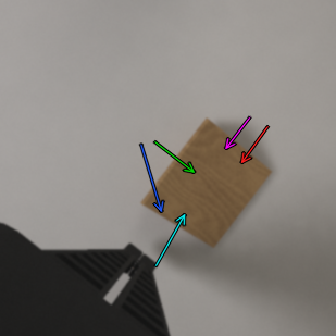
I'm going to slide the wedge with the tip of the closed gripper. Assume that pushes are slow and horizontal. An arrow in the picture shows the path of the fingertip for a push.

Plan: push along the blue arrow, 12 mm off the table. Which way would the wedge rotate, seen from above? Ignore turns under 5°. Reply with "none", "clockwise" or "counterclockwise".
counterclockwise
